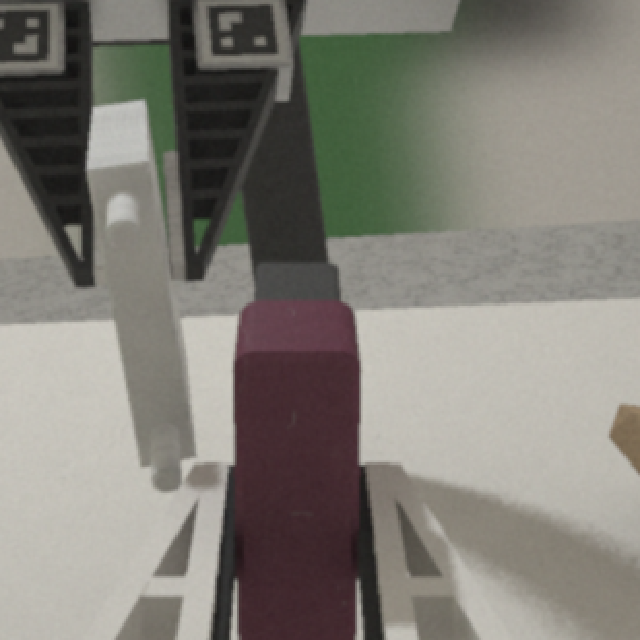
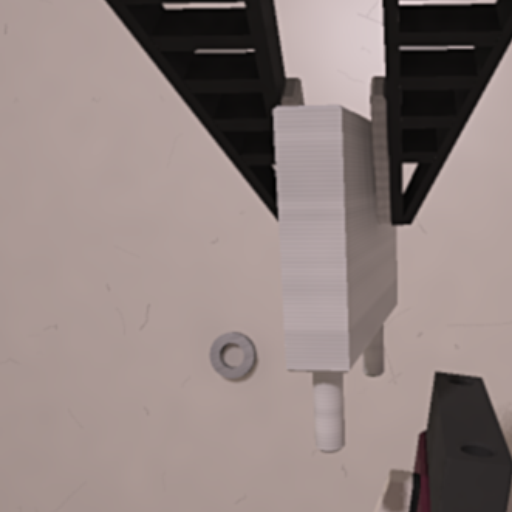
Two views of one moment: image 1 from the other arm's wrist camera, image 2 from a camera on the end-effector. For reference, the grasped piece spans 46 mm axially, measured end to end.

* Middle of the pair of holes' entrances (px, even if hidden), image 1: [297, 427]
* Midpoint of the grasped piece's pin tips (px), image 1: [145, 364]
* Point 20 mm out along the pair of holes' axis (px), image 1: [297, 357]
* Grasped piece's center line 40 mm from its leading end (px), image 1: [142, 249]
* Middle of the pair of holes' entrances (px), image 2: [467, 409]
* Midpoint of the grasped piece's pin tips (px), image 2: [355, 405]
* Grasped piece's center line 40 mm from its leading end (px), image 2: [348, 162]
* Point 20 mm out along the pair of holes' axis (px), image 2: [484, 302]
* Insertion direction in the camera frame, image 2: [-0.13, 0.97, 0.19]
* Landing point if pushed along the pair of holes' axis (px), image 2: [354, 411]
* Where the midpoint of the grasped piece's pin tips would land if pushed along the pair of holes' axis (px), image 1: [144, 368]

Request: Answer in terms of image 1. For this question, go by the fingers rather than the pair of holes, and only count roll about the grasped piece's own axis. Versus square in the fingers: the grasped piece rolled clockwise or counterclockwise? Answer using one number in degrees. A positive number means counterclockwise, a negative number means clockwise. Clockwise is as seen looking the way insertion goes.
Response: -6

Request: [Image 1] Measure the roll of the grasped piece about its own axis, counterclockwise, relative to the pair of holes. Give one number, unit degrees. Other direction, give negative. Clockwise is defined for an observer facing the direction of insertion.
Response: -6

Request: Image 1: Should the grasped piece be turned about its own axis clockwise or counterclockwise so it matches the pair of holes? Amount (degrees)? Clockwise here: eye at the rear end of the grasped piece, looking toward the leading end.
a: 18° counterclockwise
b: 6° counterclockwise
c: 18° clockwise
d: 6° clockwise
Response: b

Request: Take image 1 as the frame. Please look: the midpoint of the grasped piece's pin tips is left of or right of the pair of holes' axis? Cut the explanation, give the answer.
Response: Left

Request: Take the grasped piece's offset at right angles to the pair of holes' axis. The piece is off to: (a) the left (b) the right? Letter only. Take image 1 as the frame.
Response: a

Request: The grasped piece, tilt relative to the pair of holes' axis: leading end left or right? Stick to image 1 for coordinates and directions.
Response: Right

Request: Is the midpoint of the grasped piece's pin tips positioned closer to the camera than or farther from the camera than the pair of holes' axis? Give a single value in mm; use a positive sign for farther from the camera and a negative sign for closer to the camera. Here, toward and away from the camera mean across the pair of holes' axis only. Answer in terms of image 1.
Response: -6.0

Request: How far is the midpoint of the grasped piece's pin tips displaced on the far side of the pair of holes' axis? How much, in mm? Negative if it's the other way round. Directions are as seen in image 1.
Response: -6.0

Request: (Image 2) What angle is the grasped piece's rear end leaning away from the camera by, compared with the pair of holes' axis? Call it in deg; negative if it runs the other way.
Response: -1
